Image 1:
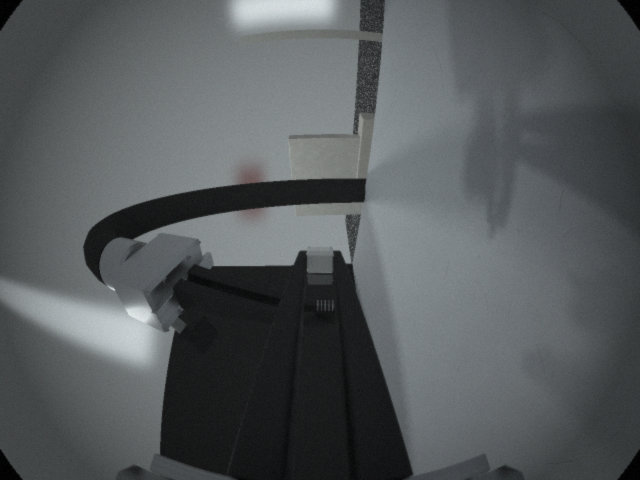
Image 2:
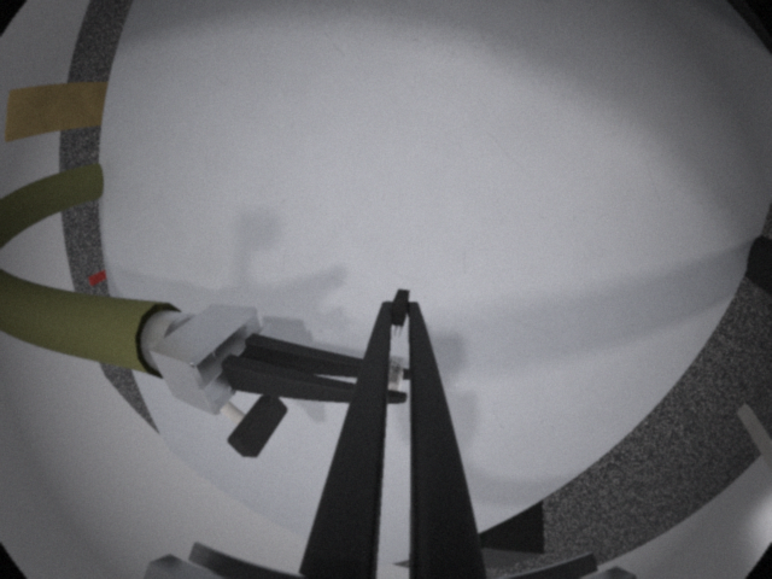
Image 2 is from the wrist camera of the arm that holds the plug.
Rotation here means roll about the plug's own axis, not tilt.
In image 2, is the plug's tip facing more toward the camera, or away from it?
away
